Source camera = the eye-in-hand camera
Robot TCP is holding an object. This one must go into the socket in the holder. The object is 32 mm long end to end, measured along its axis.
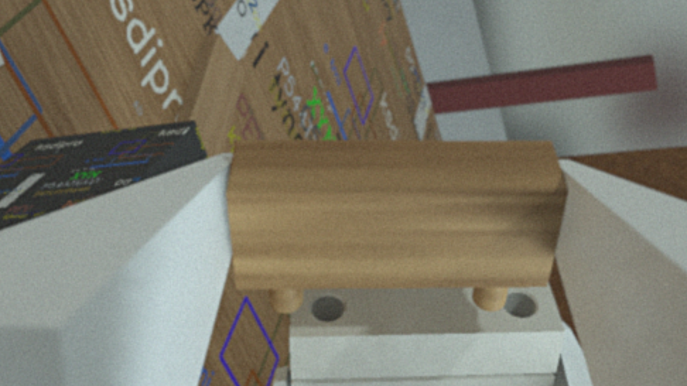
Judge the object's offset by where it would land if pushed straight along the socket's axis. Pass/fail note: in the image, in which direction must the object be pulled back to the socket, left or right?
Right
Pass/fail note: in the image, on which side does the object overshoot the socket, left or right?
Left
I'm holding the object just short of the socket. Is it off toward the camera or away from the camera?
It's off toward the camera.
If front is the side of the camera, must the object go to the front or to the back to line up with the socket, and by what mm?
To the back, 5 mm.
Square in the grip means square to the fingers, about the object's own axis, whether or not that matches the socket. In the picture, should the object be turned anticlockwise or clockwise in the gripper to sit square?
clockwise
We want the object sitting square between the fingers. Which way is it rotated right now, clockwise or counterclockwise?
Right now it's rotated counterclockwise, by 3°.
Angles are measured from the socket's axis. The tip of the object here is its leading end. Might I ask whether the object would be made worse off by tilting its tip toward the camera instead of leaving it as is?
No
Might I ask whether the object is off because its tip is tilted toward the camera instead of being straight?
No
